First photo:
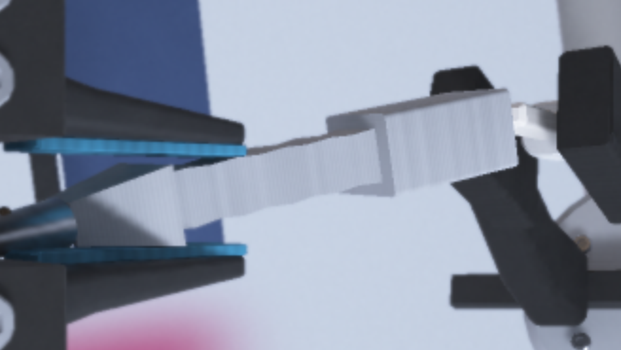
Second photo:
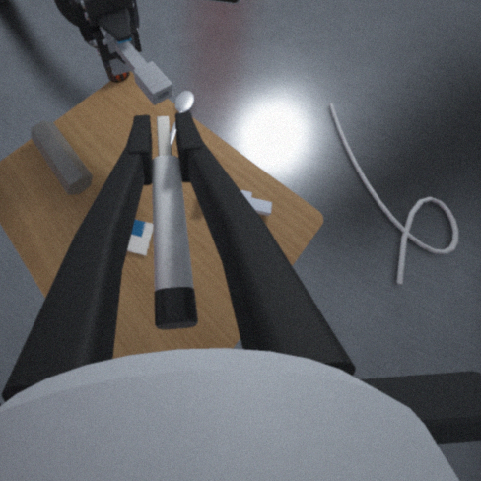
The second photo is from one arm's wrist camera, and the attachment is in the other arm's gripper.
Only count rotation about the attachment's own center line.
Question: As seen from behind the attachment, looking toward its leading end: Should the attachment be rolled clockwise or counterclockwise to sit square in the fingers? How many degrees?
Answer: 2.9° counterclockwise
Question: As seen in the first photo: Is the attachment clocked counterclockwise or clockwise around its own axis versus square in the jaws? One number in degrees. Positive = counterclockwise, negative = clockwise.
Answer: -2.9
